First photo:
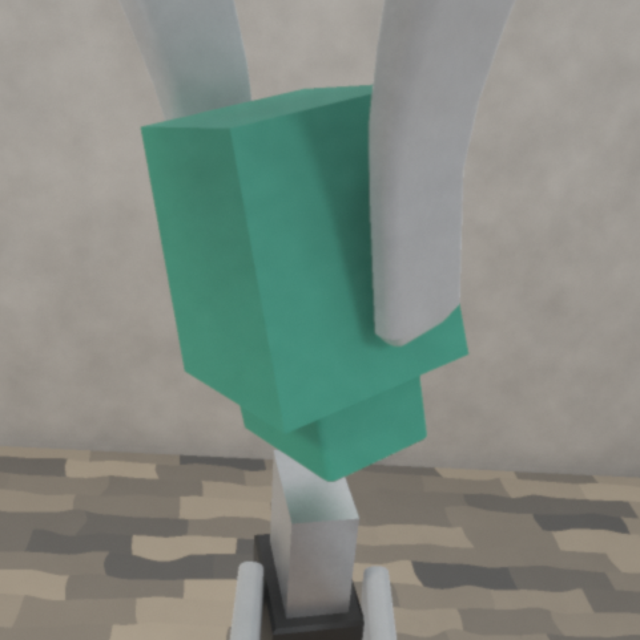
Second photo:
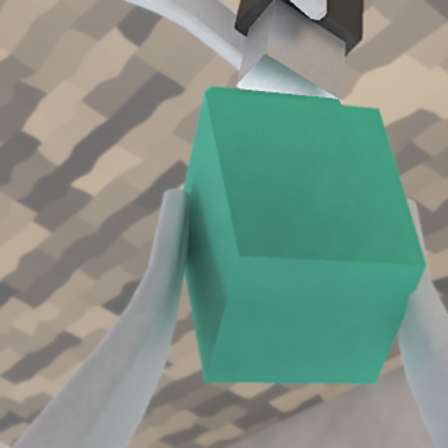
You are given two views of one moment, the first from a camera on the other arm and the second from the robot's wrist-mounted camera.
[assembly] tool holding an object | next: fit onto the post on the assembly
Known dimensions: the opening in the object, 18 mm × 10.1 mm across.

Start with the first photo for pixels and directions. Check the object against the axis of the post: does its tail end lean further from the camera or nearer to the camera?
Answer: Further
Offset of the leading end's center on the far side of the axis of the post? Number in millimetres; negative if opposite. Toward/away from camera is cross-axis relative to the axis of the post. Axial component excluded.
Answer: -2.6
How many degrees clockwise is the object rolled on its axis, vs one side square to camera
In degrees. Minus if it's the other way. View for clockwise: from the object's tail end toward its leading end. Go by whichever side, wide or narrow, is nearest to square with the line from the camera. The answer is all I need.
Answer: -28
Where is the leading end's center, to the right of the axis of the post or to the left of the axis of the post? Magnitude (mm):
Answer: Right, 1.9 mm
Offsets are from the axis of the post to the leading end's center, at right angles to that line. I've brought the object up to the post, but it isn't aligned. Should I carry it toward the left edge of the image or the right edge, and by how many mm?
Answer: The left edge, 1.9 mm
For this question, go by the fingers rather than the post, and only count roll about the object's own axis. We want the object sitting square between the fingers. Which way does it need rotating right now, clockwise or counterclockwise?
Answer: It needs rotating counterclockwise, by 11°.
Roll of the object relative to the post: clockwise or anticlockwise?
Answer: Anticlockwise
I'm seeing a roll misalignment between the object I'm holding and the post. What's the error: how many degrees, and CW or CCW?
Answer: 22° CCW
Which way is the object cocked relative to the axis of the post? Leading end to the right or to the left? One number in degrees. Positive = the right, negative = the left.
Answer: 13
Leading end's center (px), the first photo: (331, 432)
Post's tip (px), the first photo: (314, 482)
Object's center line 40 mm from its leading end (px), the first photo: (278, 136)
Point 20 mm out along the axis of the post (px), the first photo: (322, 367)
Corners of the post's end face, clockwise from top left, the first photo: (273, 450), (334, 446), (359, 518), (291, 523)
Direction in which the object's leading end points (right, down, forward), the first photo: [0.17, 0.88, 0.44]
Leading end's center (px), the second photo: (266, 129)
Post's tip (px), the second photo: (289, 93)
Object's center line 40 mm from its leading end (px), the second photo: (308, 305)
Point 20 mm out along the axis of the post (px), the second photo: (278, 167)
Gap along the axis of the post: 11.2 mm
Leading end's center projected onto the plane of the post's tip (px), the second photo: (272, 89)
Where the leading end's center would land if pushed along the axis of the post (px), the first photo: (326, 494)
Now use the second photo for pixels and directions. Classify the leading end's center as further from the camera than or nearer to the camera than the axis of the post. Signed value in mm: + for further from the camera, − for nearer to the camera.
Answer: -0.3
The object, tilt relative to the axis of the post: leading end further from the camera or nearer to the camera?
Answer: Further
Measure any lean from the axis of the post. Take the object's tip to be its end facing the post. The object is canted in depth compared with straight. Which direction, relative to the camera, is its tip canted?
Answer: Away from the camera
